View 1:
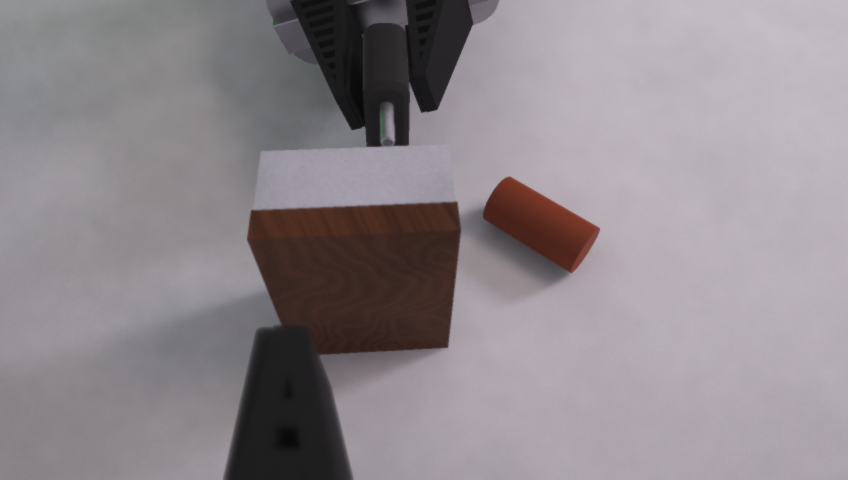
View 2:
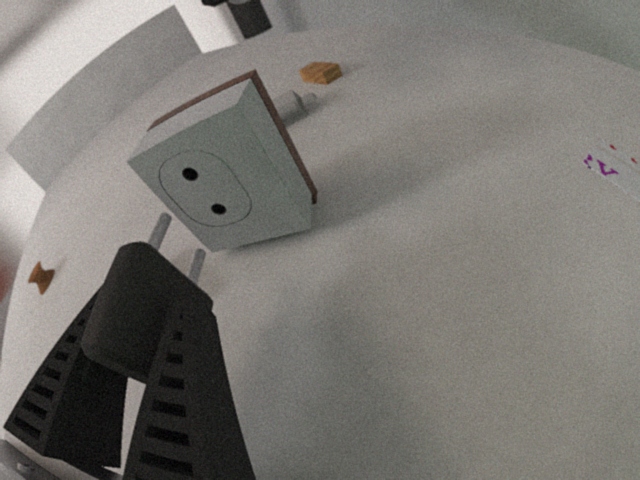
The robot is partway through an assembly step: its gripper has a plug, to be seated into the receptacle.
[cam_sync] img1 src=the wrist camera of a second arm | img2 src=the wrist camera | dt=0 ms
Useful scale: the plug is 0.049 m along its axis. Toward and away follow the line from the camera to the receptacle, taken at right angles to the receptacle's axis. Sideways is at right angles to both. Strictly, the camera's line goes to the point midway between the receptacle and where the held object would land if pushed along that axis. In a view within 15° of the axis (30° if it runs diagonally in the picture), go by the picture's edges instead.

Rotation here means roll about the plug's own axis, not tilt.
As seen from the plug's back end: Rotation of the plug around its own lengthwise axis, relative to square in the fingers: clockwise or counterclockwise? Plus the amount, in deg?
17° counterclockwise
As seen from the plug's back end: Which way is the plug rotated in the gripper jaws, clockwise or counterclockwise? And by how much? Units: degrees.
17° counterclockwise
